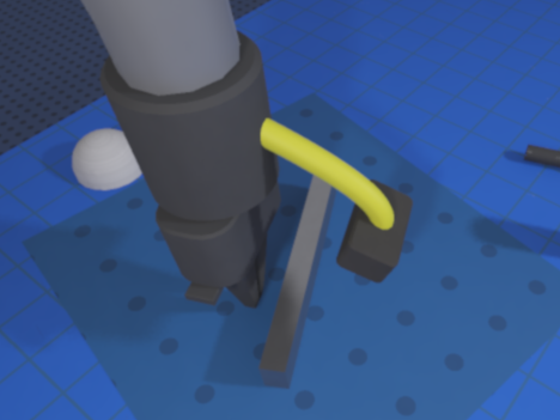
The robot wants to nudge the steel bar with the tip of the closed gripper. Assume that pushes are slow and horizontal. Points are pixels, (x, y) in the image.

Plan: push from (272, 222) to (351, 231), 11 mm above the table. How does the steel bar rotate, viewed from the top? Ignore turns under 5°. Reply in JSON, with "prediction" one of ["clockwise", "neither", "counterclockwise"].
{"prediction": "clockwise"}
